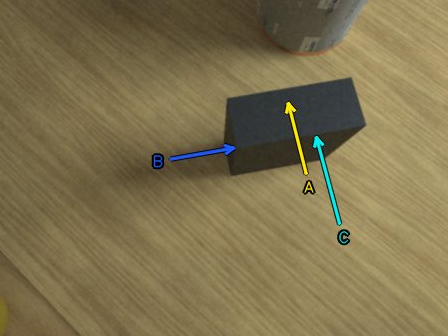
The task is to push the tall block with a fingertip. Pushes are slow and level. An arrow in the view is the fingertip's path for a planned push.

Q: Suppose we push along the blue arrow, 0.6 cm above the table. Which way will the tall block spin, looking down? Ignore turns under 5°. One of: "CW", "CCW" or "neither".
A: neither
